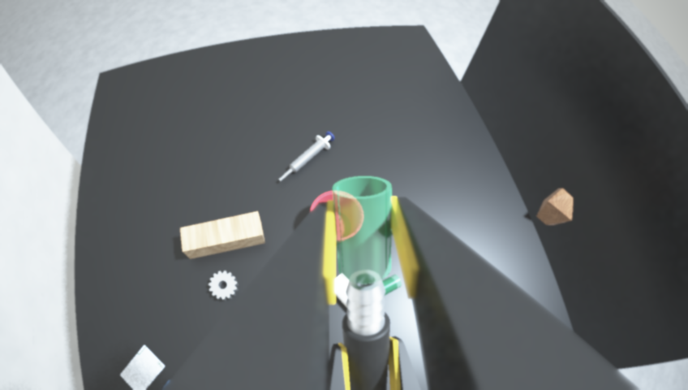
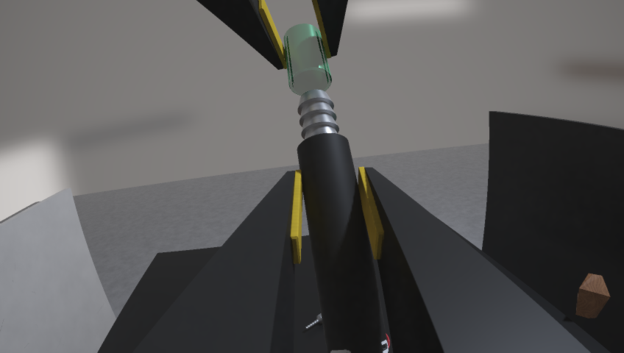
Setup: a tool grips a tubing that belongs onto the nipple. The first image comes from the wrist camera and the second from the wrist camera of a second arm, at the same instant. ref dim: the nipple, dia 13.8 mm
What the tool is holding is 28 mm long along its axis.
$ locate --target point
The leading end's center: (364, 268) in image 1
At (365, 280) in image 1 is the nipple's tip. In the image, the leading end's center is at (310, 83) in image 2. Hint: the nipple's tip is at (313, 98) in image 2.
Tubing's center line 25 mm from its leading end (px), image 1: (362, 197)
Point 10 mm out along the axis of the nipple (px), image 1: (364, 256)
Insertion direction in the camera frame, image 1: [0.06, 0.88, 0.47]
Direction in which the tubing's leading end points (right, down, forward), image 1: [0.05, 0.91, 0.41]
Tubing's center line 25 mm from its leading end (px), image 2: (303, 43)
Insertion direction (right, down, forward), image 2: [0.14, 0.92, -0.37]
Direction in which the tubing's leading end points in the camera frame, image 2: [0.13, 0.89, -0.43]
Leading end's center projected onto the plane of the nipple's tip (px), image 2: (312, 95)
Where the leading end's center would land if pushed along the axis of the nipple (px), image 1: (365, 283)
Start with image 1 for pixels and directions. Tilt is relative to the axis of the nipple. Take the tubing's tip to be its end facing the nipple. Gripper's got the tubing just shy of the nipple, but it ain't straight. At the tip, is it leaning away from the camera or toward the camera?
Toward
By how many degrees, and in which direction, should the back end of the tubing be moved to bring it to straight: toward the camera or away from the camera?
4°, toward the camera
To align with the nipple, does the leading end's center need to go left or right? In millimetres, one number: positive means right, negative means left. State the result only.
0.0
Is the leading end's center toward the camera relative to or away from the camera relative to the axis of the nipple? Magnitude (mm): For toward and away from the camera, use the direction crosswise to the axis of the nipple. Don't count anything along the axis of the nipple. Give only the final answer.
Toward, 1.7 mm
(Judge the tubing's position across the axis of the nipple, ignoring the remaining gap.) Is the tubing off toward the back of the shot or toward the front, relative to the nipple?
Toward the front
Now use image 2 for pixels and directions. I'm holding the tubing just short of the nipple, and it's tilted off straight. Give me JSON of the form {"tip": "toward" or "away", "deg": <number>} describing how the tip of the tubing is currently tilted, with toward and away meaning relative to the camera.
{"tip": "toward", "deg": 4}
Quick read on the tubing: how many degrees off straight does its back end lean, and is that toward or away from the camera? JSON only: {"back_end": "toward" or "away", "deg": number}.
{"back_end": "away", "deg": 4}
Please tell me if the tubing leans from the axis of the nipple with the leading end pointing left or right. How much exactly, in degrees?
0°
